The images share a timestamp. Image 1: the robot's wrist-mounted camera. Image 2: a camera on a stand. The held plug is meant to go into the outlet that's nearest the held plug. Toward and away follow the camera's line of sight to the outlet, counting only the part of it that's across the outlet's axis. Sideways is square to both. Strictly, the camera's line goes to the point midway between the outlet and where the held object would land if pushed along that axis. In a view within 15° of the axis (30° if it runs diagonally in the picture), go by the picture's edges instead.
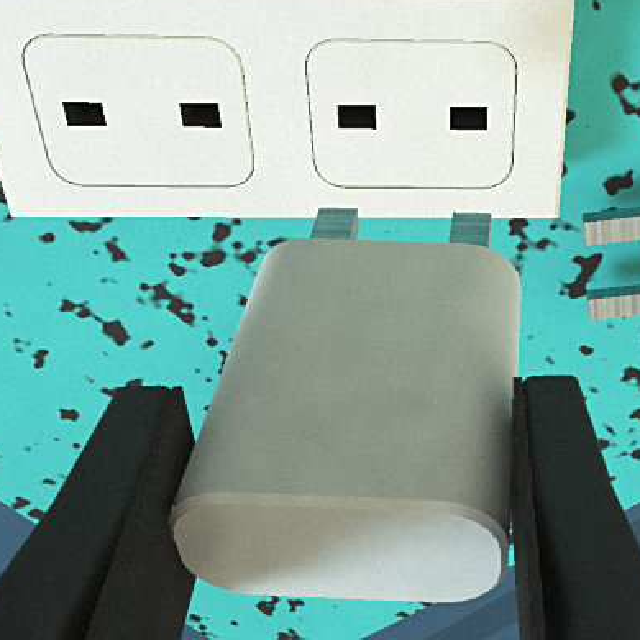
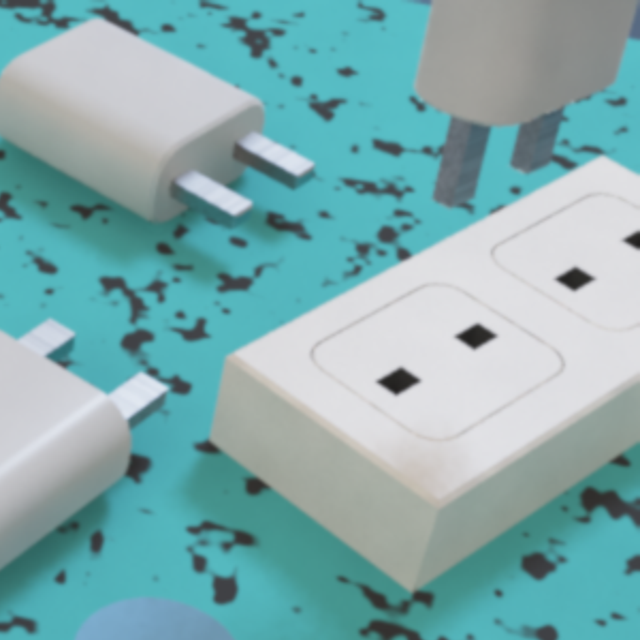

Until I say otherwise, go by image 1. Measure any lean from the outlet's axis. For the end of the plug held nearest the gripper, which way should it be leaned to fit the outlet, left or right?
right
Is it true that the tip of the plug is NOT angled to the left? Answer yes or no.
yes
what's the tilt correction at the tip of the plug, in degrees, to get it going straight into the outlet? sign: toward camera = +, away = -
-6°
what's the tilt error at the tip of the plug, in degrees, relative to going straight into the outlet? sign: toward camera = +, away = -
+6°
